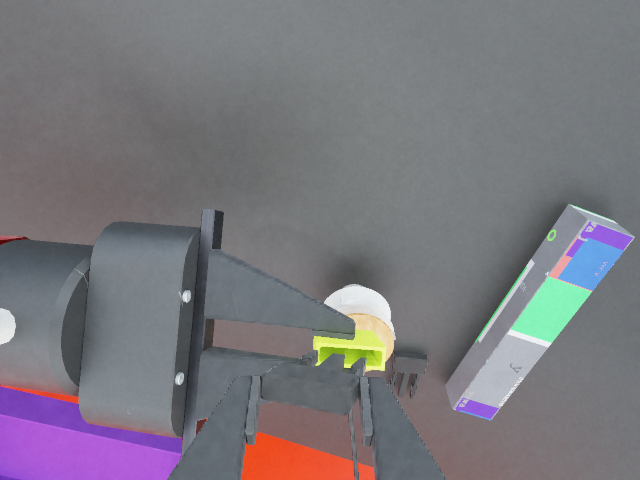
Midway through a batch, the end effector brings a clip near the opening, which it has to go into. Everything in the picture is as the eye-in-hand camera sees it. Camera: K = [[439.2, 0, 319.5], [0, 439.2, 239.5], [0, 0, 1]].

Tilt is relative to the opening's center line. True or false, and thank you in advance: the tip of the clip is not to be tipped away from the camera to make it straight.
True

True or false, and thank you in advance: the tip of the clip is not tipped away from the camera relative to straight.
False

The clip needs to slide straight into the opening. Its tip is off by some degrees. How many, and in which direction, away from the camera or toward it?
8 degrees, away from the camera.

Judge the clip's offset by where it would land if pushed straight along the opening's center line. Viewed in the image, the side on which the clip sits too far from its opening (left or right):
Left

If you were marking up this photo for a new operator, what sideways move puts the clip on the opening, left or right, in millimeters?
Right, 5 mm

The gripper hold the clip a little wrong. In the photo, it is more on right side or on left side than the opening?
Left side

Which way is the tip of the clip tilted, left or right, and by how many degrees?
Right, 16 degrees

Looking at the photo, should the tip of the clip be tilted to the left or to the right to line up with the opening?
To the left.

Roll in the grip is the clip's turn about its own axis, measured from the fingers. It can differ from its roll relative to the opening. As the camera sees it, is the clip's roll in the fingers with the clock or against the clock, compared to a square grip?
with the clock

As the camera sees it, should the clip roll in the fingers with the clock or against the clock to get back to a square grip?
against the clock

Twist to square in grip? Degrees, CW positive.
-5°
